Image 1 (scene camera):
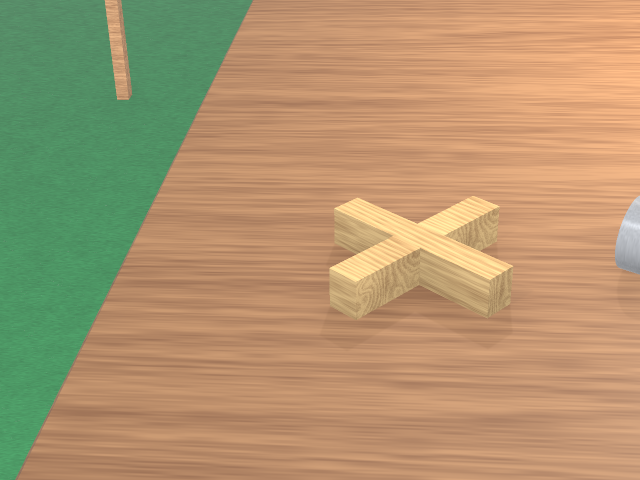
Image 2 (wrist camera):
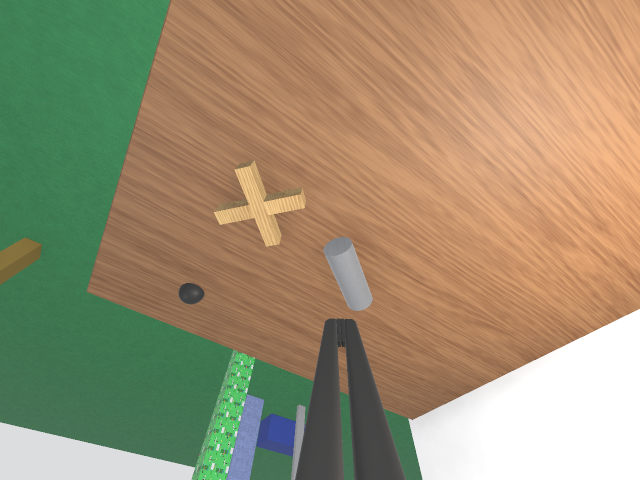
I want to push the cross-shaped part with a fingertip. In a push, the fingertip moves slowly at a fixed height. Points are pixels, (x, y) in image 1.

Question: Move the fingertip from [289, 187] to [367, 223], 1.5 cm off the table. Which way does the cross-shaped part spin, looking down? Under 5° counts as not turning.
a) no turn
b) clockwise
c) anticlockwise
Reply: a
